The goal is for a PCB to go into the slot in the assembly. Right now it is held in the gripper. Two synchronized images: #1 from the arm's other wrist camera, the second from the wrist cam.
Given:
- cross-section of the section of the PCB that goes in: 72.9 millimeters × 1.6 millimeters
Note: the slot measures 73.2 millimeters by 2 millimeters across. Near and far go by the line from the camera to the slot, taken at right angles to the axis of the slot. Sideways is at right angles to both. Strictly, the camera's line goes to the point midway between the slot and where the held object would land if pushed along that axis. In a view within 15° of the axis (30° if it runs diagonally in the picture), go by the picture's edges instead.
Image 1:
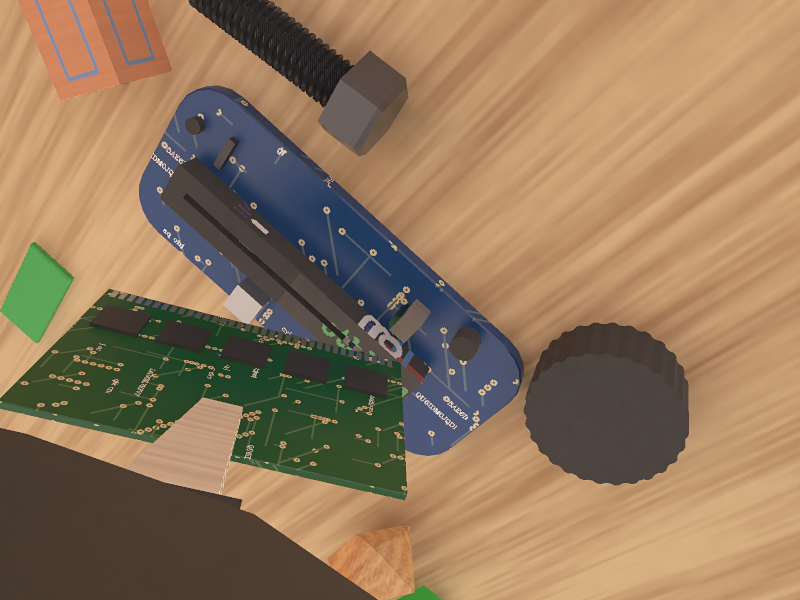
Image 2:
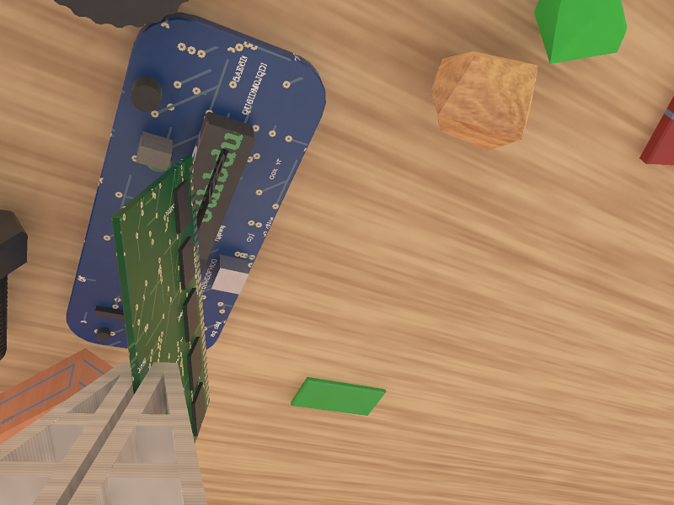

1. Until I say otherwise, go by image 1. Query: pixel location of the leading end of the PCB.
(258, 329)
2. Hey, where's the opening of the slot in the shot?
(289, 289)
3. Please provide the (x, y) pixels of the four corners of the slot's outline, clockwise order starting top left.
(189, 195), (391, 377), (387, 381), (186, 200)
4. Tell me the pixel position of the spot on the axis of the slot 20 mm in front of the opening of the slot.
(249, 325)
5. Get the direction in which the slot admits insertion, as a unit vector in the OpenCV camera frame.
[0.34, -0.44, 0.83]
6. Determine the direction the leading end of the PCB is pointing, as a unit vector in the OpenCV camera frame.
[-0.02, -0.39, 0.92]
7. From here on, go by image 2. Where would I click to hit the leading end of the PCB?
(198, 288)
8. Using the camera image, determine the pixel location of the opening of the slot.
(185, 253)
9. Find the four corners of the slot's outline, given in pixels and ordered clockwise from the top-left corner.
(220, 152), (227, 154), (158, 334), (152, 334)
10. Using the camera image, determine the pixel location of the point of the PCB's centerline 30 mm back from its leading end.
(169, 343)
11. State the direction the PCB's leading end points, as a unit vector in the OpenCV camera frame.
[0.00, -0.36, 0.93]
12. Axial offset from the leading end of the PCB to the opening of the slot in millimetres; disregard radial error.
15.5 mm
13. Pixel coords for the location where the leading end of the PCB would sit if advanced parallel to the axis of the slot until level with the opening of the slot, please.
(198, 252)
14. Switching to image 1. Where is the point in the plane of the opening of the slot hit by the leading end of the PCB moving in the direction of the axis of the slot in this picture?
(288, 301)
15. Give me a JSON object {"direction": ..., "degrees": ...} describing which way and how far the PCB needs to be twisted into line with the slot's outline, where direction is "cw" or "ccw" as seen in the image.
{"direction": "cw", "degrees": 22}
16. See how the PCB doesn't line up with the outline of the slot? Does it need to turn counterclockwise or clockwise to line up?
clockwise
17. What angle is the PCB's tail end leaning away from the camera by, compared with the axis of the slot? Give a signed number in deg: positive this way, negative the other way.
-19
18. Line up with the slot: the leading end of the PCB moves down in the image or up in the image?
Up
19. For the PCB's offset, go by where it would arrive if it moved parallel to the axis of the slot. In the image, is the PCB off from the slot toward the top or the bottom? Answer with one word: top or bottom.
bottom
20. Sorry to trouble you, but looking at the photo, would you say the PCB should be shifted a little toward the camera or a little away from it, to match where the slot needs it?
toward
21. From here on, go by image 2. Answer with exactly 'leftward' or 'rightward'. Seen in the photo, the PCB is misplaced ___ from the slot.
rightward
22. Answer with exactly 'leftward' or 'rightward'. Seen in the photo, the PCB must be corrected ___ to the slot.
leftward
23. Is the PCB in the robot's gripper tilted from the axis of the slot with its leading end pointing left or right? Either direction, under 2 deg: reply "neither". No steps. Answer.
Right
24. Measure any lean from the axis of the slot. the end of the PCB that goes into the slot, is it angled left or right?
right
